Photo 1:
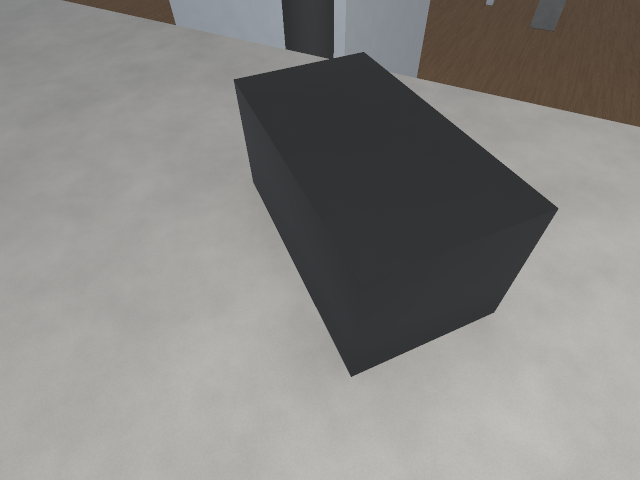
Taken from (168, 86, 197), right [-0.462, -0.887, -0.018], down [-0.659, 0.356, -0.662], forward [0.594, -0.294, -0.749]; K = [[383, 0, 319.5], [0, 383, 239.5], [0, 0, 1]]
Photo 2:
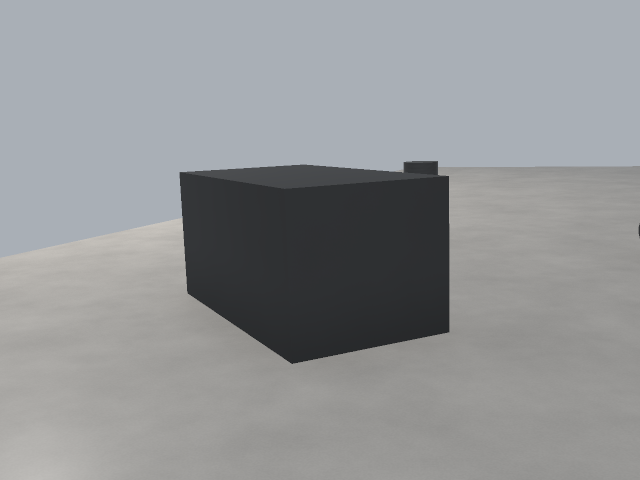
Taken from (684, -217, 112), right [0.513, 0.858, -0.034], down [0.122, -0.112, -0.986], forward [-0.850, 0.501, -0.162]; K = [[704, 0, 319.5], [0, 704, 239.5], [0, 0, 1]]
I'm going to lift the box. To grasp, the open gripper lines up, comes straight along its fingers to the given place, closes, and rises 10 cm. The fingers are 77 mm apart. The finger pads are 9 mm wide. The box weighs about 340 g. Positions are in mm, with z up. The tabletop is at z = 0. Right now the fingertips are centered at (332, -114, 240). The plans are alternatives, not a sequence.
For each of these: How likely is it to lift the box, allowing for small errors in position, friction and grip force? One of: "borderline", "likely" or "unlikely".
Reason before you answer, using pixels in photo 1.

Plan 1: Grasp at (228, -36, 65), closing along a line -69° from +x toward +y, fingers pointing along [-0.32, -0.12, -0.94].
Open fingertips: (465, 308) and (539, 205)
Their height above the table: 65 mm
Way in: clear.
The fingers overlap it by 22 mm from their tips.
They meet a corner or a slope.
That's too steep for friction to hold.
Answer: unlikely

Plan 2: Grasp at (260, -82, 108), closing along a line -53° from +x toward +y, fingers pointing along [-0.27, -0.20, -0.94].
Open fingertips: (557, 147) and (567, 65)
Their height above the table: 108 mm
Way in: clear.
Between the pads: nothing. They close 25 mm short of it.
Answer: unlikely
